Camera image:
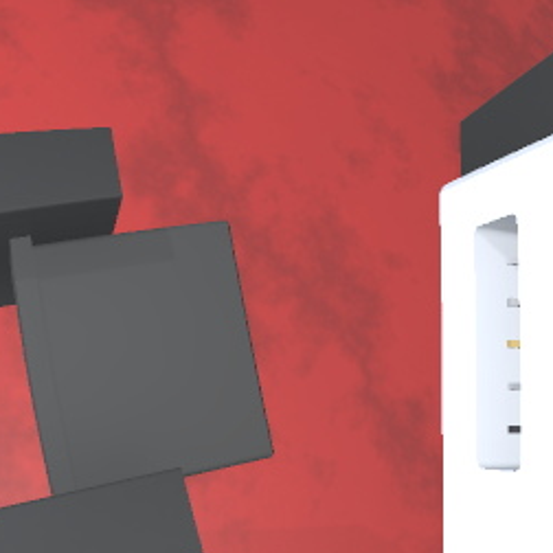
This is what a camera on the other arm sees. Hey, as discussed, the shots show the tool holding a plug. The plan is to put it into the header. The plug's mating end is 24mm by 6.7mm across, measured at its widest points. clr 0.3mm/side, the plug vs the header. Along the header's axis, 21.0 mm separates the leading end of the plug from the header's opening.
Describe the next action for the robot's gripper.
Swing the plug's back end 11 degrees toward the top of the picture, pivoting on its leading end. Turn it 3 degrees clockwise, as seen from its back end. Shift the plug 1 mm toward the top of the picture and 14 mm toward the viewer. Then slide it straight in.

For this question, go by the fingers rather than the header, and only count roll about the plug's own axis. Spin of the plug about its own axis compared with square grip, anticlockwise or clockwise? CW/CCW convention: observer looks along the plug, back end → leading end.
clockwise
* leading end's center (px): [241, 340]
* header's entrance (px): [497, 343]
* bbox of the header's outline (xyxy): [473, 211, 521, 471]
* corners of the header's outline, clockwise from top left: [473, 227], [516, 211], [521, 471], [476, 468]
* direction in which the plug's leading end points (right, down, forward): [0.86, -0.19, 0.46]
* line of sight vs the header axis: 54 degrees
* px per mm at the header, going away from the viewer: 6.1
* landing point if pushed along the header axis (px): [421, 348]
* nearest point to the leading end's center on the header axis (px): [293, 331]
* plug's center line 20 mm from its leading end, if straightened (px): [43, 335]
